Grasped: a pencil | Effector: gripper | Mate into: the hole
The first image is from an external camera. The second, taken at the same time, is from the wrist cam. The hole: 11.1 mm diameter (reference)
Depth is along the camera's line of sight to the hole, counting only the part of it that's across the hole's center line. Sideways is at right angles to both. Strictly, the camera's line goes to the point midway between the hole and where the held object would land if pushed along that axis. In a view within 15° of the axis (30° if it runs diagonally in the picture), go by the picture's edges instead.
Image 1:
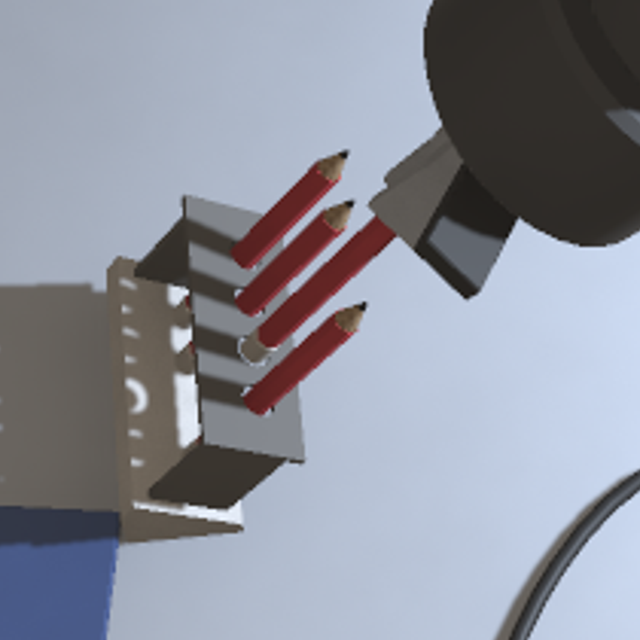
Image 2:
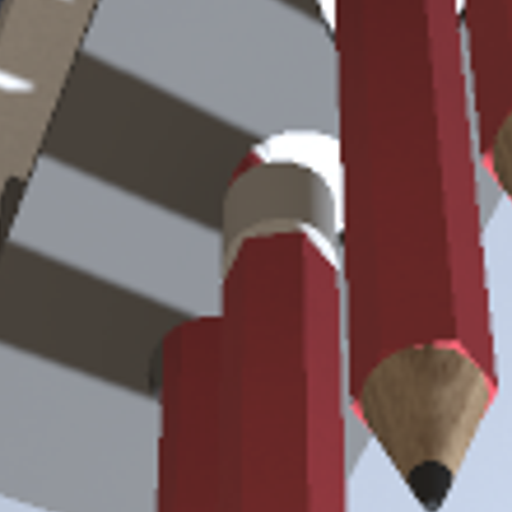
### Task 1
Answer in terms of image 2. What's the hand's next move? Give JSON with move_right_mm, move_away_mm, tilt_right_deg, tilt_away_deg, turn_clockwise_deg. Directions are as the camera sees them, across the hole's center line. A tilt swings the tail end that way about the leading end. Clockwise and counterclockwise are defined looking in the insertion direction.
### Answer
{"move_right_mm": 1.6, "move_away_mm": -0.5, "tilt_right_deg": 0, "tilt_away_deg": 0, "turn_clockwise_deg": 0}
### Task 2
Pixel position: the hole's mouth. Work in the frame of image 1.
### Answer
(254, 350)
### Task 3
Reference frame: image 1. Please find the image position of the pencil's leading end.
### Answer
(251, 352)
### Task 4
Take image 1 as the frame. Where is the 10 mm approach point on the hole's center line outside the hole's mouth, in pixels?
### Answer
(270, 335)
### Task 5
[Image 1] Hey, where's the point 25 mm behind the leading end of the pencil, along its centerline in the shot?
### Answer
(292, 314)
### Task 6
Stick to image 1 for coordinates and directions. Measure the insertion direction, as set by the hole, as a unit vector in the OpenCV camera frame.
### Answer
[-0.58, 0.43, 0.70]
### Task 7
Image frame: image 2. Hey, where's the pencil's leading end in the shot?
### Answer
(279, 205)
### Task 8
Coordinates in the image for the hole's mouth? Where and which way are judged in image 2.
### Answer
(299, 197)
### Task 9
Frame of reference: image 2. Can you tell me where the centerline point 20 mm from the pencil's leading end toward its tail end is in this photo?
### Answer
(280, 349)
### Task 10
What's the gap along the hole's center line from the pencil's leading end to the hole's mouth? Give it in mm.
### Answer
0.1 mm
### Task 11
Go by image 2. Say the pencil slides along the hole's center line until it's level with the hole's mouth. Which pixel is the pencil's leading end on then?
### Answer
(279, 204)
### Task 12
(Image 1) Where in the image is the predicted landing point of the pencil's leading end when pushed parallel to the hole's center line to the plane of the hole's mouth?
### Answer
(251, 352)
